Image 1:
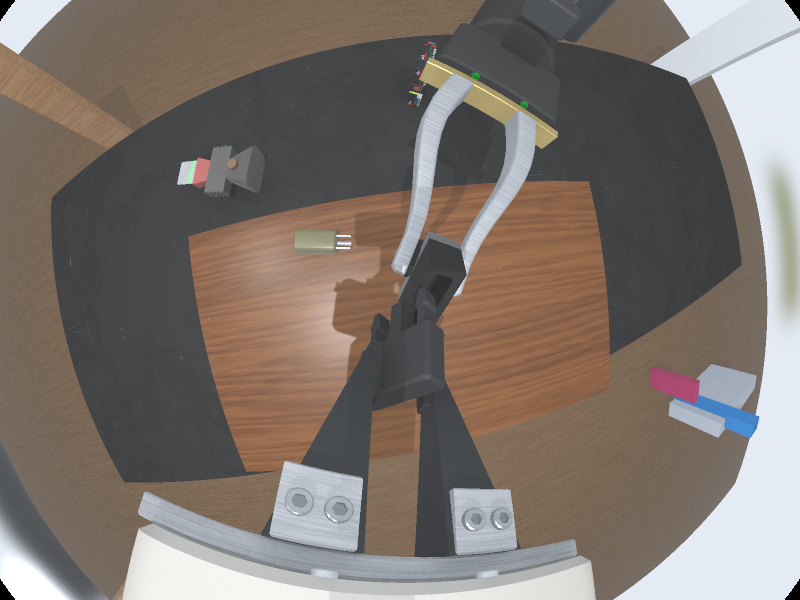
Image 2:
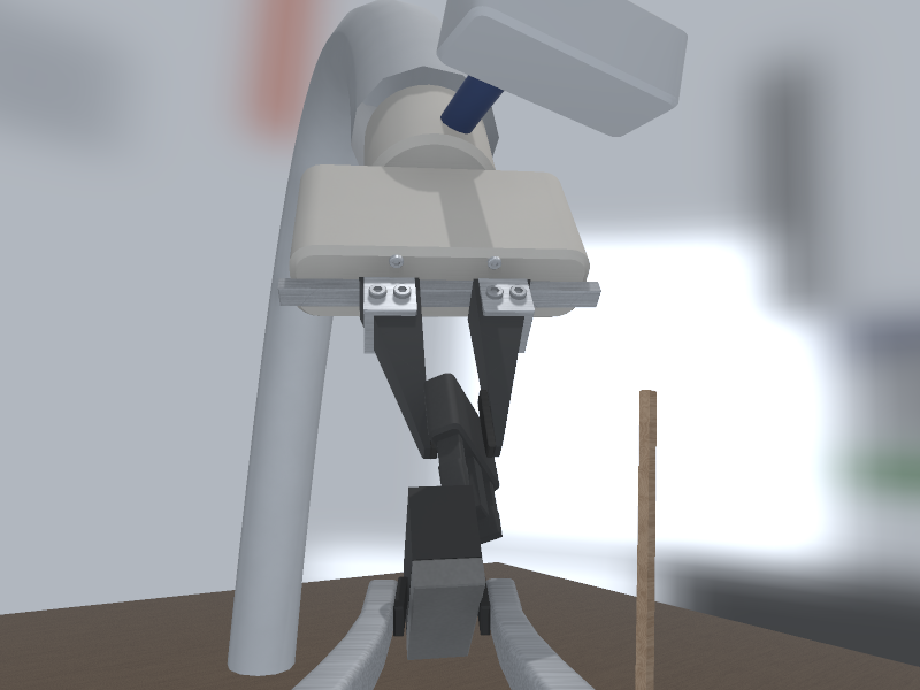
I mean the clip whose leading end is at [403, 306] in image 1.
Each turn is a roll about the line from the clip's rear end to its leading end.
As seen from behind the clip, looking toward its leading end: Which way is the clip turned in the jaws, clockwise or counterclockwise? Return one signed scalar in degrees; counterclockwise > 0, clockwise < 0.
-28.2
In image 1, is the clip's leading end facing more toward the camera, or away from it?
away
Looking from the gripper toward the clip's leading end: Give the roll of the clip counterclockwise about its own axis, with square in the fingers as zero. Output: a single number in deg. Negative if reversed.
-28.2
